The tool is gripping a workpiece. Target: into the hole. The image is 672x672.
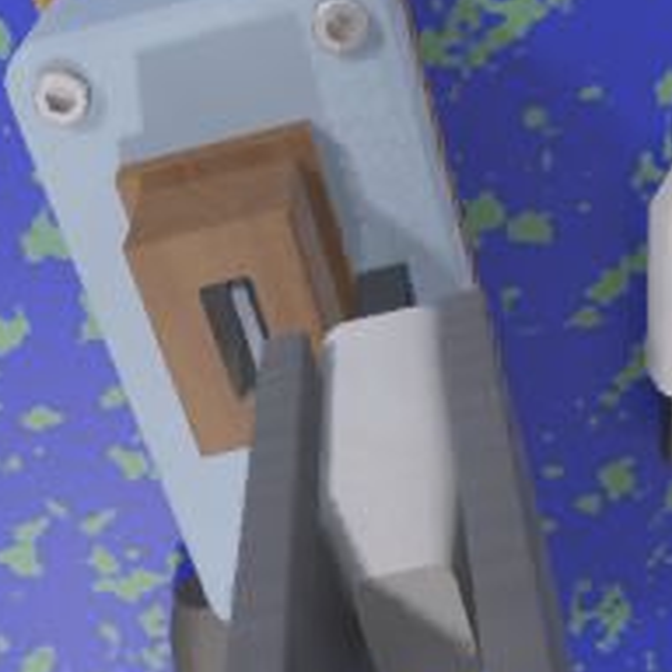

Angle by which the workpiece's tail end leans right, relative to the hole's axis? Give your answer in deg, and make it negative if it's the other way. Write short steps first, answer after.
Tip at (397, 325)
30 mm back along its center line: (410, 528)
If it were straight, that would be at (413, 529)
The difference has a component of 2.2 px left
At about 14.44 px/mm, that's 2.2 / 14.44 = 0.2 mm
Its tail end leans asin(0.2 / 30) = 0° that way
Final answer: 0

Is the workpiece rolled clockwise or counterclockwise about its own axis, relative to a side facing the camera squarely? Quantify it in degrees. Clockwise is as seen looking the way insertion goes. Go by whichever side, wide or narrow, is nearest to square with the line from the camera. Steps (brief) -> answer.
Across its tip, its midline runs from (372, 331) to (422, 319)
Square to the camera, that would run from (372, 327) to (423, 323)
So it's rolled about 11° counterclockwise
Final answer: Counterclockwise, 11°

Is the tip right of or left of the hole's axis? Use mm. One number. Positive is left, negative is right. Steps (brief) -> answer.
Tip at (397, 325), hole at (243, 340)
Gap along the axis ≈ 4.6 mm
Pushed straight in, it lands at (395, 301)
Its miss has a component of 151.2 px right
Scale that way ≈ 10.94 px/mm
Offset = 151.2 / 10.94 = 13.8 mm
Final answer: -13.8

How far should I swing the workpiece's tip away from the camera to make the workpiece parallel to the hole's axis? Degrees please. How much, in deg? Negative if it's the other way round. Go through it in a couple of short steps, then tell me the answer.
If it were straight, the workpiece would be seen about 28° from end-on
It's seen about 28° from end-on
Its tail end leans 28 - 28 = 0°
Final answer: 0

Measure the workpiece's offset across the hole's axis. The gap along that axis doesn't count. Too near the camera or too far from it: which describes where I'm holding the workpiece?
Too near the camera.

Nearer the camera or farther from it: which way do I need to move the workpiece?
Farther from it.

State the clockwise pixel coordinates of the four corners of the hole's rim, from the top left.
(196, 288), (249, 275), (288, 390), (237, 403)

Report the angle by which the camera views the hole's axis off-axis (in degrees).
29°
